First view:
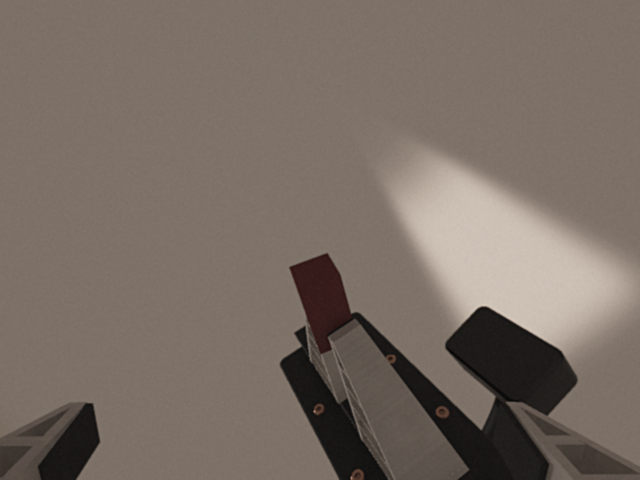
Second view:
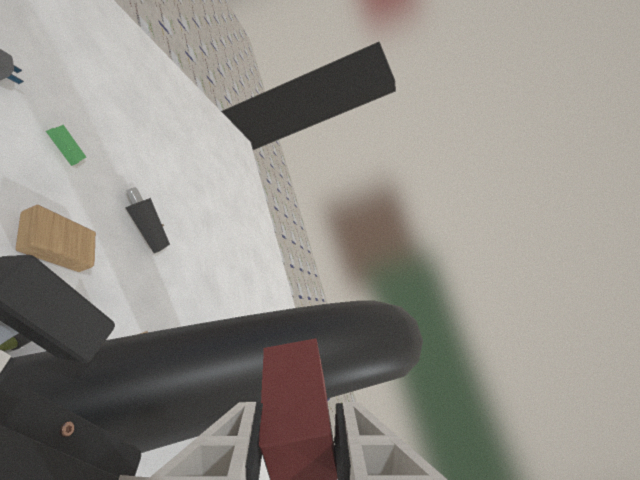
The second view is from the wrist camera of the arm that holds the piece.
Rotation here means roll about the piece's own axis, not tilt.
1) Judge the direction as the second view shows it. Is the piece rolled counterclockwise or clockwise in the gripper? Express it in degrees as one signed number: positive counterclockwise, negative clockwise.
10
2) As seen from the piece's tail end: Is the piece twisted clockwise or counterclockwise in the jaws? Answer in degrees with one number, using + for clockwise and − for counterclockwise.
-10
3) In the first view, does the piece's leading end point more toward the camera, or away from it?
Toward
